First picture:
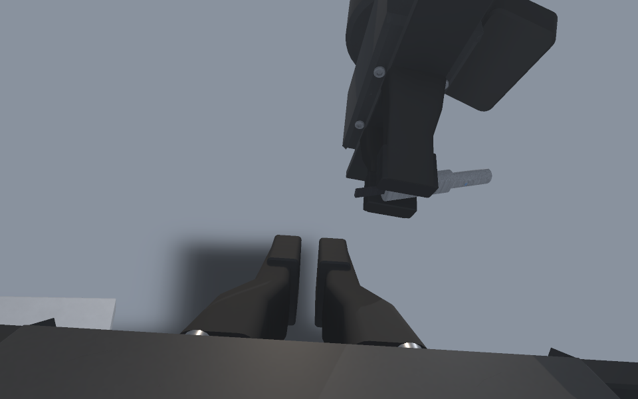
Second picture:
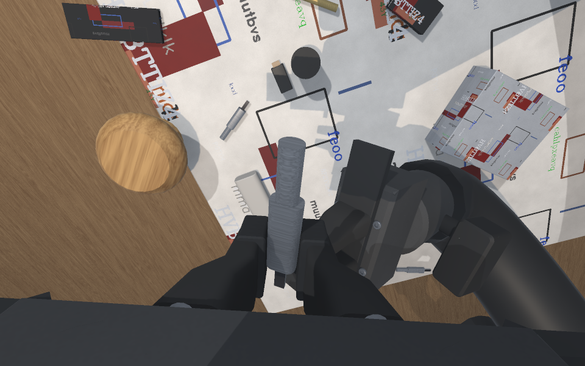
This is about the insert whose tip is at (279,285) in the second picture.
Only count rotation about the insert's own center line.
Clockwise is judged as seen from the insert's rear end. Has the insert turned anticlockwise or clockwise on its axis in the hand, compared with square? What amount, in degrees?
Clockwise, 16°
